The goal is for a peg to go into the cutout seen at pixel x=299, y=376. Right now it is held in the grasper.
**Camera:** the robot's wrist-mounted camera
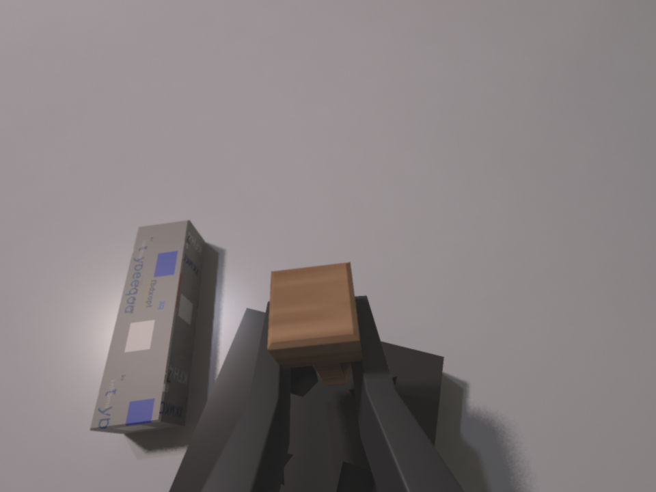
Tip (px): [334, 366]
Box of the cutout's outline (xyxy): [280, 356, 317, 396]
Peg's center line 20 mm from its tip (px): [326, 343]
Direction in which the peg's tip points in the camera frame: [0.12, 0.58, 0.80]
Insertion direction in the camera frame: [0.09, 0.53, 0.84]
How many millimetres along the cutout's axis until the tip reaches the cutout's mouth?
Unclear from nearly end-on: roughly 14 to 28 mm. A look from the side would help.
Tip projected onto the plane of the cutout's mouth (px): [337, 377]
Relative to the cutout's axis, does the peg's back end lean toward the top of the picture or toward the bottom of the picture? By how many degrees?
4° up
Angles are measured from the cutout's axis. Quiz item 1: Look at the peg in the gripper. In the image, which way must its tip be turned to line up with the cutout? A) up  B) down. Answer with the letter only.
A
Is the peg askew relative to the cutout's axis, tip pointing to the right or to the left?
Right
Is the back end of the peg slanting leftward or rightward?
It slants leftward.
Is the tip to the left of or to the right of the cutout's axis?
Right
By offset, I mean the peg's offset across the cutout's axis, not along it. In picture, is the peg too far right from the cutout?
Yes
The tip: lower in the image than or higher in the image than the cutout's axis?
Lower
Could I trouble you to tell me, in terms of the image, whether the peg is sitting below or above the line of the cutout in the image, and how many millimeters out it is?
Below, 1 mm
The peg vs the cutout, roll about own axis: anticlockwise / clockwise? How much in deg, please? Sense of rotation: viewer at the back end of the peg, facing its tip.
20° anticlockwise
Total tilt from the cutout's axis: 4°
